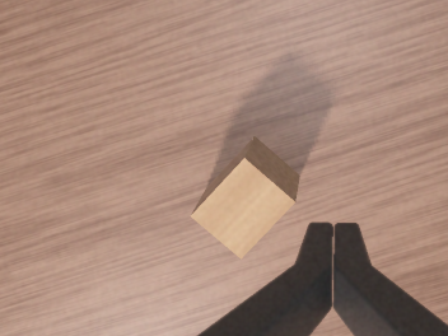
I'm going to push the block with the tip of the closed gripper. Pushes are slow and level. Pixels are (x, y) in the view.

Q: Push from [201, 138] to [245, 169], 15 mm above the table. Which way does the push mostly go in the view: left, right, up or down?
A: right

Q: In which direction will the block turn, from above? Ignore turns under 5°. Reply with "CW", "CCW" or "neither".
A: CW
